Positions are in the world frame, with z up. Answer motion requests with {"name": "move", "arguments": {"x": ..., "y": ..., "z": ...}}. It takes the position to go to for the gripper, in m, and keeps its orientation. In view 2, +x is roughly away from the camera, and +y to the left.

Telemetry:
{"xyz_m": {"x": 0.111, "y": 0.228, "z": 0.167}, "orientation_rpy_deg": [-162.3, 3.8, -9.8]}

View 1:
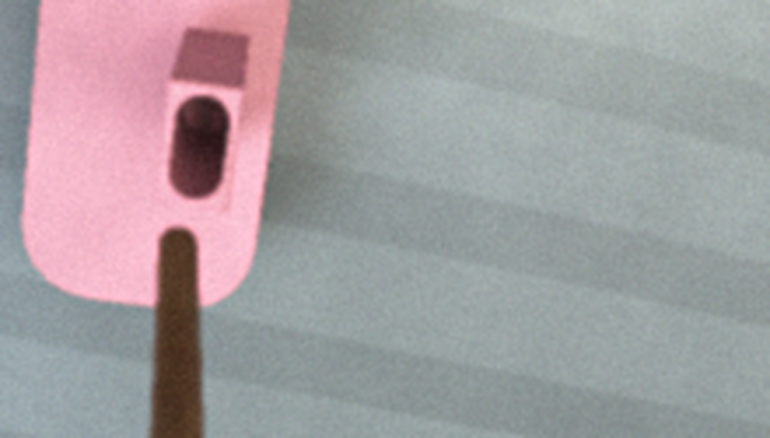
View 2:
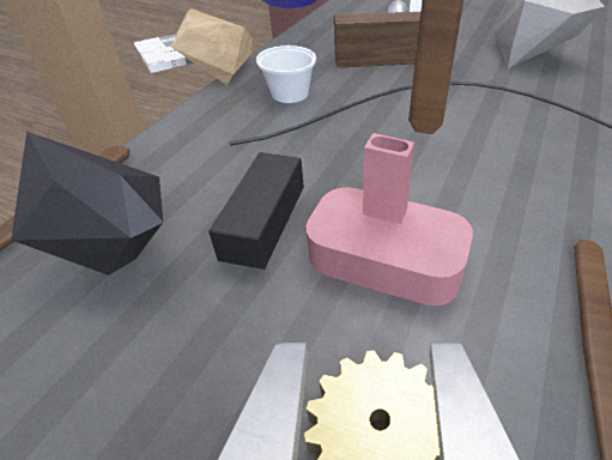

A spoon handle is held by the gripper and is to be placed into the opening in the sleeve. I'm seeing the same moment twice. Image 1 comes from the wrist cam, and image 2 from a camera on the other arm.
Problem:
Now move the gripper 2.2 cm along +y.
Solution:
{"name": "move", "arguments": {"x": 0.111, "y": 0.250, "z": 0.167}}
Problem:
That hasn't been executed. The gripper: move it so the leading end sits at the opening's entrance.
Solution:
{"name": "move", "arguments": {"x": 0.115, "y": 0.240, "z": 0.157}}
